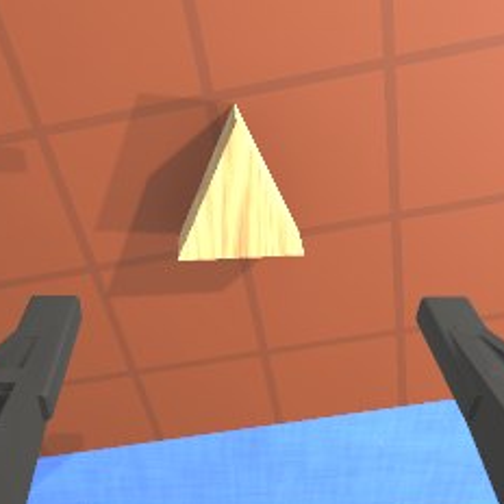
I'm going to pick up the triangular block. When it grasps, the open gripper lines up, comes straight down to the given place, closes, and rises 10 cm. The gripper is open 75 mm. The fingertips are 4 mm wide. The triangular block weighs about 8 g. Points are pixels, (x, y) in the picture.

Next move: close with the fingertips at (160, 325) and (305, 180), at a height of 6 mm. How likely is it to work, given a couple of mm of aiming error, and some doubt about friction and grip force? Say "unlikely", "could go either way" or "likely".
could go either way
